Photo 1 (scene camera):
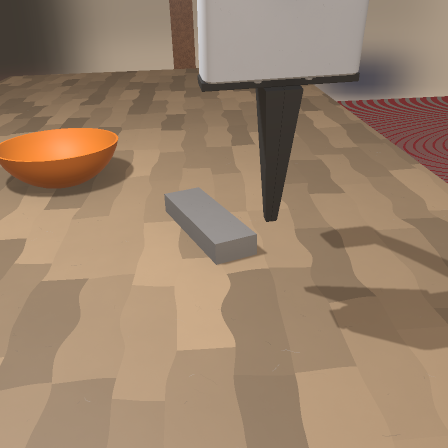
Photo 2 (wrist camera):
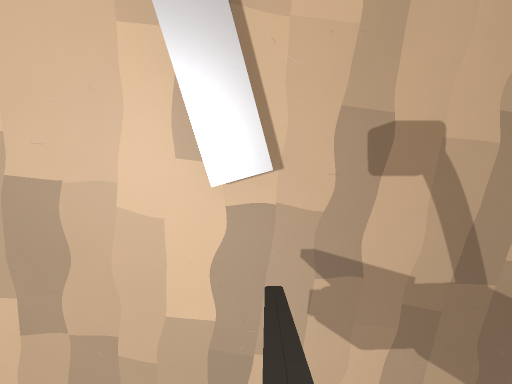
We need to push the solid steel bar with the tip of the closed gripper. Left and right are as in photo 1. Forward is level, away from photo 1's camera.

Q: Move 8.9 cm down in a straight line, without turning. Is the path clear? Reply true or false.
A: false
